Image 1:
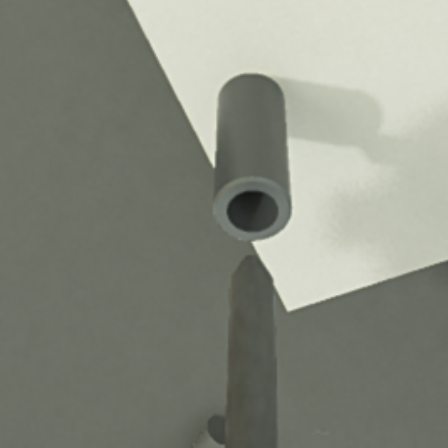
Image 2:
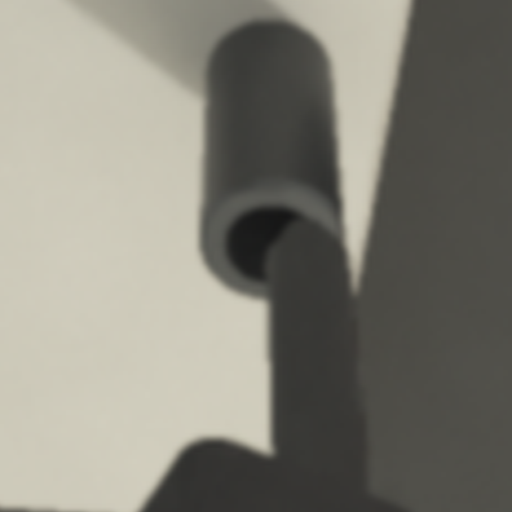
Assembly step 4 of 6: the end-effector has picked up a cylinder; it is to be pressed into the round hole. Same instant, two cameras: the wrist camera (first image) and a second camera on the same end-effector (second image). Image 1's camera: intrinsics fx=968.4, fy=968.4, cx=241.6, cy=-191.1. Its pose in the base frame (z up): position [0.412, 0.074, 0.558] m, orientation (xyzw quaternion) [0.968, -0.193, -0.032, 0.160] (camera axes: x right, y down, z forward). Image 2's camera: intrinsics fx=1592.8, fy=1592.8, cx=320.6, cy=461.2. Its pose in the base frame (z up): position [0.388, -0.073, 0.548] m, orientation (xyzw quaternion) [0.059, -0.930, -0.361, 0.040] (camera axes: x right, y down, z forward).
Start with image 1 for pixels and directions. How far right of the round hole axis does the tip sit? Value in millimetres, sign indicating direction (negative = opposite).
-0.2
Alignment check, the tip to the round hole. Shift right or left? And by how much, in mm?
right, 0.2 mm
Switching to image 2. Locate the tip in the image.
(306, 234)
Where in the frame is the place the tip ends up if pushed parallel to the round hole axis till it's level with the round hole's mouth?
(305, 199)
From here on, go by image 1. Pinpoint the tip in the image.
(252, 262)
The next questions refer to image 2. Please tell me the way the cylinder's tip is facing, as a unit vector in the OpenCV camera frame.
[-0.04, -0.68, 0.73]
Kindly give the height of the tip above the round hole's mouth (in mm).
4.1 mm
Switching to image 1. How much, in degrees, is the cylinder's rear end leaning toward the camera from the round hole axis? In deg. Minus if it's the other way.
0
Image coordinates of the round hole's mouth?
(252, 211)
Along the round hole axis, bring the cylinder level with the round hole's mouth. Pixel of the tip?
(251, 238)
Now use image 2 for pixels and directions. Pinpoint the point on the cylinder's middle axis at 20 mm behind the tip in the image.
(318, 435)
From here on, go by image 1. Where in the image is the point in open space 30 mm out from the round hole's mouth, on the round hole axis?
(255, 425)
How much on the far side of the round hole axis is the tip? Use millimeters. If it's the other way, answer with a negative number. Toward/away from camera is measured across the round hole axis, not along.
4.4
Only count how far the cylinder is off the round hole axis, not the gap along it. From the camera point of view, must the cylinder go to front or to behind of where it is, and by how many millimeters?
To front, 4.4 mm
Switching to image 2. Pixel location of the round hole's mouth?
(272, 245)
